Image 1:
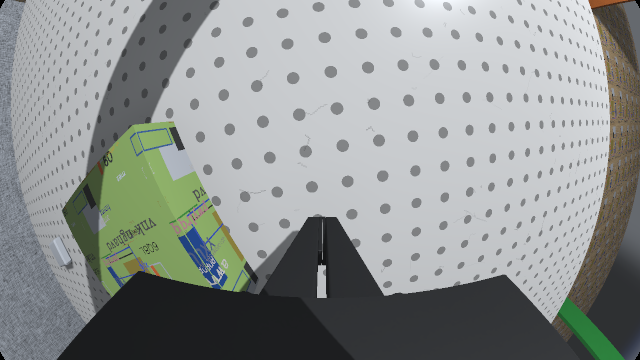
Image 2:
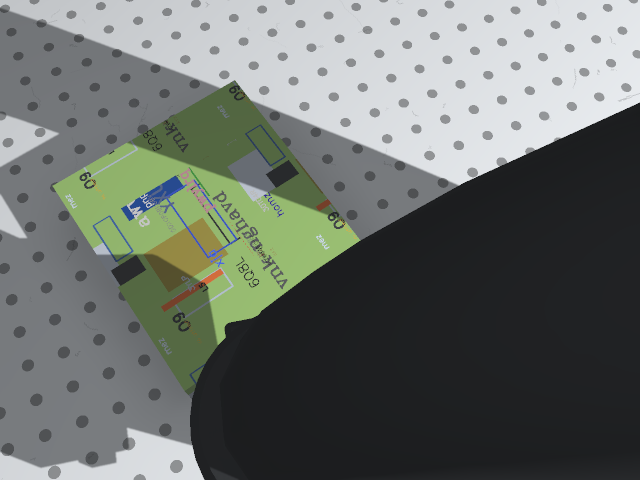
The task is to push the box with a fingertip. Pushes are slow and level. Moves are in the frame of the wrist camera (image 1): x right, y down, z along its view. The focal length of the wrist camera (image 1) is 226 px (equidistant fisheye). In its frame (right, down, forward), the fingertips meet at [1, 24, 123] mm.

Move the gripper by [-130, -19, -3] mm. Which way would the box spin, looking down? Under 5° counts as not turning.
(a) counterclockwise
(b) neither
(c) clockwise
a
